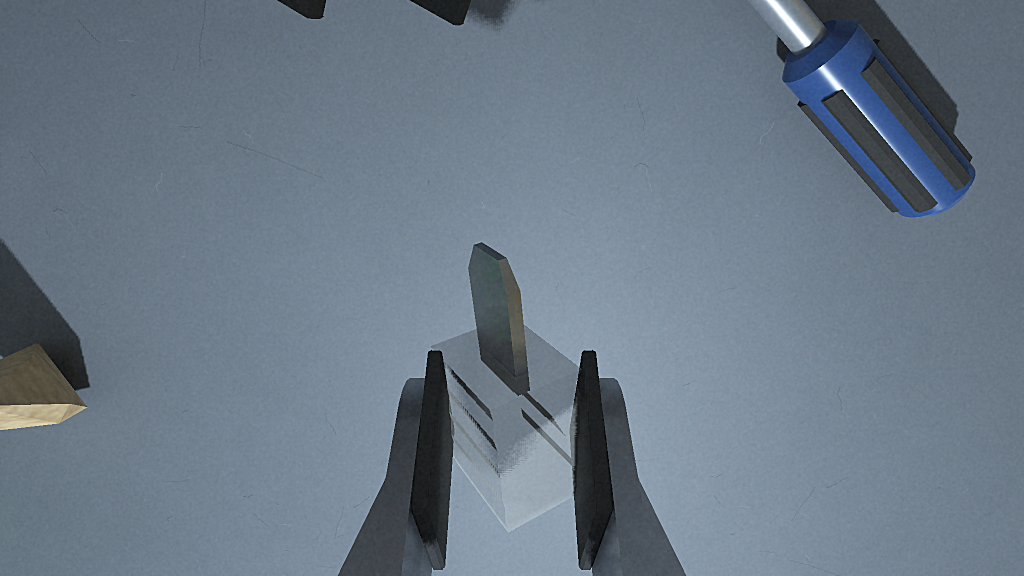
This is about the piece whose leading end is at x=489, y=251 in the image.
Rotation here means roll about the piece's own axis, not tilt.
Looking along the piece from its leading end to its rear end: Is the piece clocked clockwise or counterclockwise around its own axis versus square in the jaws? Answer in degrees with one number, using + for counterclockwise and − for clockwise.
31
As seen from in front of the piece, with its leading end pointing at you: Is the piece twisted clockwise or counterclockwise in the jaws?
Counterclockwise
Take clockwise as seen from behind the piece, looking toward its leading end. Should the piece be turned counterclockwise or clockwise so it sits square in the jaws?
Counterclockwise
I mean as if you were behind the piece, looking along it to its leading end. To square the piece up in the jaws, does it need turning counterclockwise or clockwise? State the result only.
Counterclockwise
